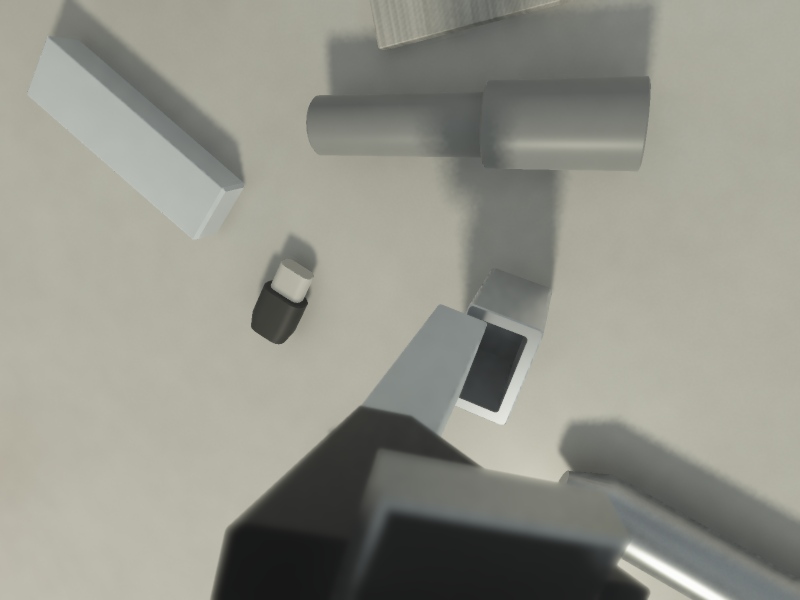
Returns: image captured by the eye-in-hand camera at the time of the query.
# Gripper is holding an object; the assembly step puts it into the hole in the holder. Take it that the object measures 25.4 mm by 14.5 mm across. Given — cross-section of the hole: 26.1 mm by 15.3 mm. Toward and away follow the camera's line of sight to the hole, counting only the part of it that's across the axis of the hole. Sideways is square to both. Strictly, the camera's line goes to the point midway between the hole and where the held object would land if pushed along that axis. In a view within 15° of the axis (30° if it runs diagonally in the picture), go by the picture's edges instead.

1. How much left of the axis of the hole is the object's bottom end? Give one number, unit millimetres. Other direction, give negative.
12
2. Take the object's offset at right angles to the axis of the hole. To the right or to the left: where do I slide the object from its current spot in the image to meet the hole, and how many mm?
To the right, 12 mm
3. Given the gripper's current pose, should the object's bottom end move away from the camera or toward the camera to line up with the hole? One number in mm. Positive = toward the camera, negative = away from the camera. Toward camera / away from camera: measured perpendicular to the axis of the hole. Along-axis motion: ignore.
-1
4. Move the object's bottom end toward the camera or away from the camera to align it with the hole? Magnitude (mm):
away, 1 mm
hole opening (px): [487, 366]
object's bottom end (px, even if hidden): [449, 350]
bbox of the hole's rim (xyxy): [449, 318, 528, 413]
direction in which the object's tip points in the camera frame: [0.30, -0.30, 0.90]
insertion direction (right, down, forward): [0.30, -0.30, 0.90]
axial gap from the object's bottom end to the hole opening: 3 mm
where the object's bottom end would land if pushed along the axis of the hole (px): [452, 345]
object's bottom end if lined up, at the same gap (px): [485, 371]
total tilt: 0 deg
